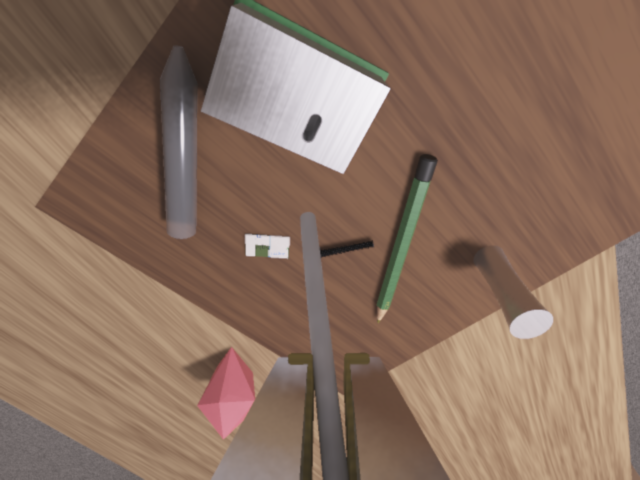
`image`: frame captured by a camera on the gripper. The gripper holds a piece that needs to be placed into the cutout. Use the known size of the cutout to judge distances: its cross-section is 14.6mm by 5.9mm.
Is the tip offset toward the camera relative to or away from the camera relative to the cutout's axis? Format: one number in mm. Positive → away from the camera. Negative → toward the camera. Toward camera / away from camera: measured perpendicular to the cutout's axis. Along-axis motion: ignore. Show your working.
Tip at (308, 227), cutout at (311, 128)
Gap along the axis ≈ 86.3 mm
Pushed straight in, it lands at (309, 134)
Its miss has a component of 6.0 px away from the camera
Scale that way ≈ 1.95 px/mm
Offset = 6.0 / 1.95 = 3.1 mm
Answer: 3.1
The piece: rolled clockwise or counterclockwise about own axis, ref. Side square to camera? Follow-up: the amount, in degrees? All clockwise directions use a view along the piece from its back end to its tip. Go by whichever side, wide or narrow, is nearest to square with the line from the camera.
Clockwise, 2°
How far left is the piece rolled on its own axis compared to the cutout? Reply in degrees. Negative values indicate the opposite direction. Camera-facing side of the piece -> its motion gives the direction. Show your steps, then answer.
Across its tip, its midline runs from (300, 227) to (315, 226)
Matched to the cutout, that would run from (301, 225) to (314, 228)
So it's rolled about 27° left
Answer: 27
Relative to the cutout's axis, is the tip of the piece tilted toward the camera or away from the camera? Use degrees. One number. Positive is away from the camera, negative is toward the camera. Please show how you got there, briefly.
If it were straight, the piece would be seen about 33° from end-on
It's seen about 45° from end-on
Its back end leans 45 - 33 = 12° away from the camera, so its tip points toward the camera
Answer: -12
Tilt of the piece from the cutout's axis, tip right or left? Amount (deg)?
Left, 5°
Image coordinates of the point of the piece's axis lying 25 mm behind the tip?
(315, 291)
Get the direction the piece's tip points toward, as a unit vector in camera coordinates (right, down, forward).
[-0.10, -0.73, 0.68]
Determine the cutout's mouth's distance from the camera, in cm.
19.7 cm
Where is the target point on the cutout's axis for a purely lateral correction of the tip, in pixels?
(312, 218)
